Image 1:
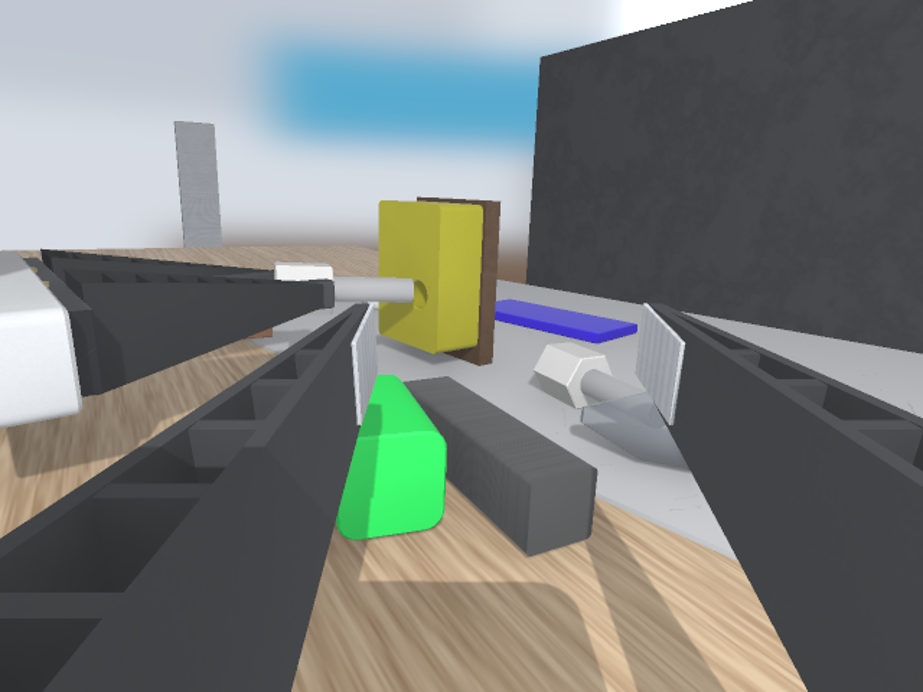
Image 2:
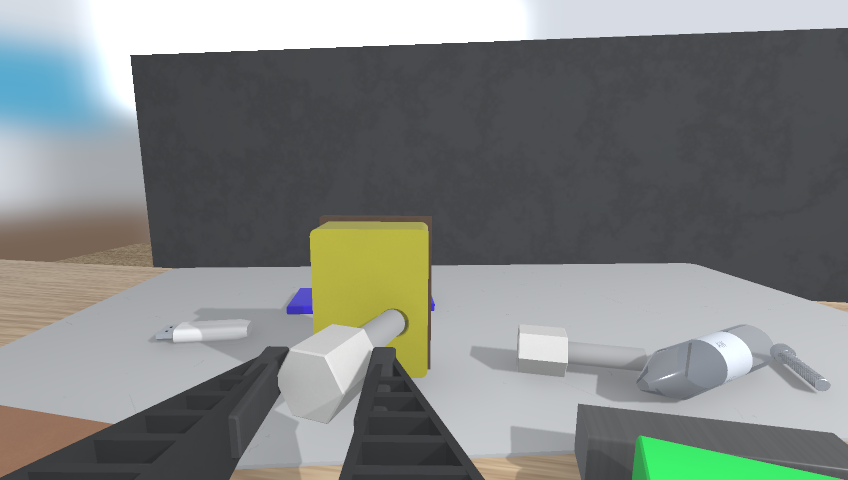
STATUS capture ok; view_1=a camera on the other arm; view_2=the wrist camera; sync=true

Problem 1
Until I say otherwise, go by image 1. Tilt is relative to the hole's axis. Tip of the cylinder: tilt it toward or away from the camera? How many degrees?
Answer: Away, 19°
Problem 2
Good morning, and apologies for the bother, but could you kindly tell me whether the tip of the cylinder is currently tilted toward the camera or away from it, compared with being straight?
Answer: Toward
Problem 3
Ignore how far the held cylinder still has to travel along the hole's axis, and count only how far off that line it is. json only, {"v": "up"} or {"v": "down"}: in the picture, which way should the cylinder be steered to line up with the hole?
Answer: {"v": "down"}
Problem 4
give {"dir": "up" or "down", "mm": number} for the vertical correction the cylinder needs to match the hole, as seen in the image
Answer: {"dir": "down", "mm": 2}
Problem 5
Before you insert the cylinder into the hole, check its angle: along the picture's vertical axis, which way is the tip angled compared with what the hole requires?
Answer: Down
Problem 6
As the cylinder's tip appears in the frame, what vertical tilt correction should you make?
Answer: Tip tilted up
